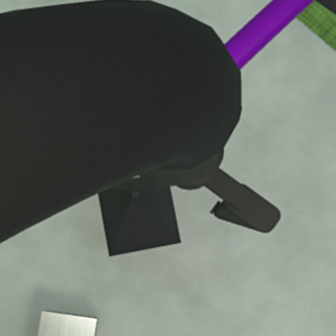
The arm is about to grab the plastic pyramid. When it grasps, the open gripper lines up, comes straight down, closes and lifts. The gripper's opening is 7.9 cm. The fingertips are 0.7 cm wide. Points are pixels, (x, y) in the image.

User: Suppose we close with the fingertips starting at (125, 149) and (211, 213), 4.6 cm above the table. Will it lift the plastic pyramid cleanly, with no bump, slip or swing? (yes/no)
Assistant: no
